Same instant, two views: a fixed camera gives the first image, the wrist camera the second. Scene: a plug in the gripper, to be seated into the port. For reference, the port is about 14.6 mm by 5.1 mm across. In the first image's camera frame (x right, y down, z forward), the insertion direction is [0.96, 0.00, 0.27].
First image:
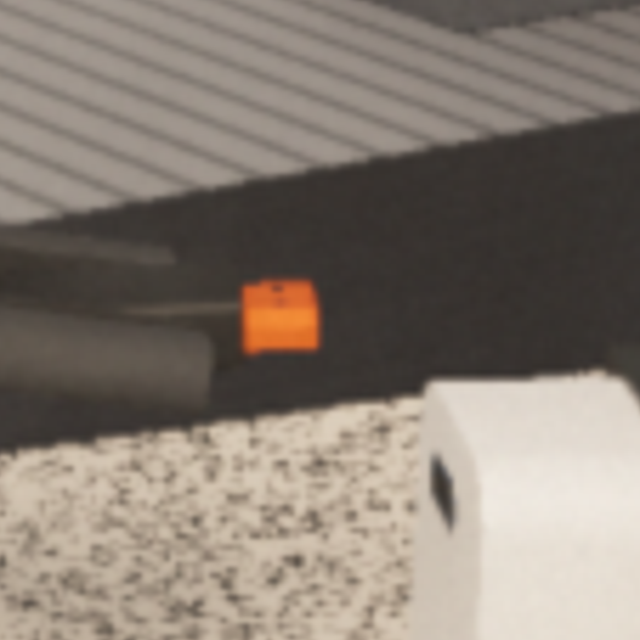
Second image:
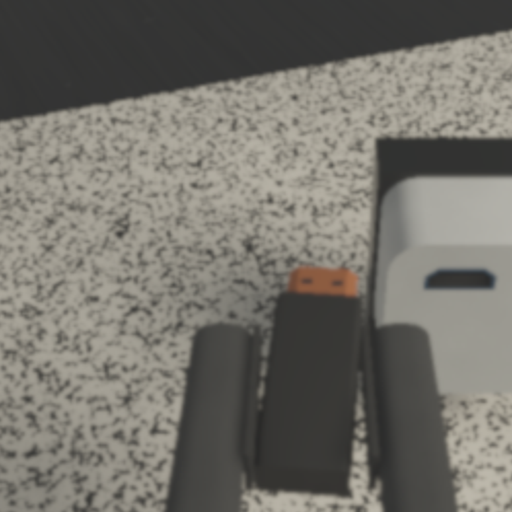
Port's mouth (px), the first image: (442, 490)
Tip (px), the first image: (314, 312)
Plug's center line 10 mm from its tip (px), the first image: (233, 315)
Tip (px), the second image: (323, 274)
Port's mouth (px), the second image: (460, 279)
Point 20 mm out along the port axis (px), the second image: (471, 346)
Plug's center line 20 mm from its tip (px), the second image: (315, 350)
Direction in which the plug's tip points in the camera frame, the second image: [0.09, -0.73, 0.67]
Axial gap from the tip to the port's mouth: 11.3 mm
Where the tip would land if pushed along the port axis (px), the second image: (323, 237)
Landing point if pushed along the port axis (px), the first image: (403, 310)
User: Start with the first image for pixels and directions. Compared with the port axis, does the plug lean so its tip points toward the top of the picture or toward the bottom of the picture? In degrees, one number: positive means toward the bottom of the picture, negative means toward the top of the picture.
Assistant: -1
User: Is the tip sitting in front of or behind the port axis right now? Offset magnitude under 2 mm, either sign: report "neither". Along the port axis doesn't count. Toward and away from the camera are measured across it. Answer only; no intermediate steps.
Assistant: Behind
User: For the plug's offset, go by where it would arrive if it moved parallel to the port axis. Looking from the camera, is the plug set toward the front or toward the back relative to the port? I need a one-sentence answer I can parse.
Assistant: It is set toward the back.
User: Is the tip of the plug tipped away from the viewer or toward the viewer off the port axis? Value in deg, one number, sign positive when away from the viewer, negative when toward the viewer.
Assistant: -6
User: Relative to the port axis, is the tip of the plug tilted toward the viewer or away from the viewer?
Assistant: Toward
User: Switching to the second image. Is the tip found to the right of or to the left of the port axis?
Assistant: Left
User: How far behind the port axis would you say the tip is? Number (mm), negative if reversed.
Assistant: -16.7
